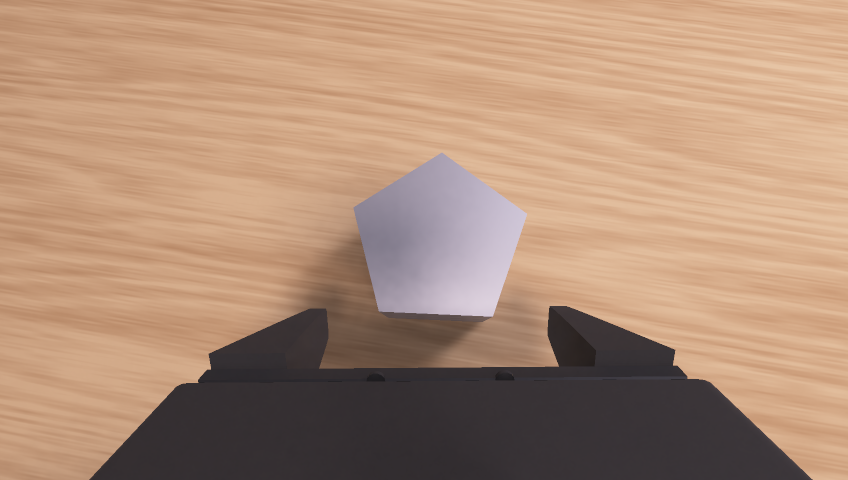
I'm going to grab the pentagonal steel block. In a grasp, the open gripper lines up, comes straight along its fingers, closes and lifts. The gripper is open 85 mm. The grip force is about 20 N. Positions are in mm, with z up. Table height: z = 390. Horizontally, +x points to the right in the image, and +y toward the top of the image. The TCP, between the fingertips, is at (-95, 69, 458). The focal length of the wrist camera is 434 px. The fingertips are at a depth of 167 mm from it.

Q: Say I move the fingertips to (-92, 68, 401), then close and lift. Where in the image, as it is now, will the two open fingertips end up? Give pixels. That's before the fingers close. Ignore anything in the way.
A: (359, 330) and (525, 328)

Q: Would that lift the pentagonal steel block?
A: No.
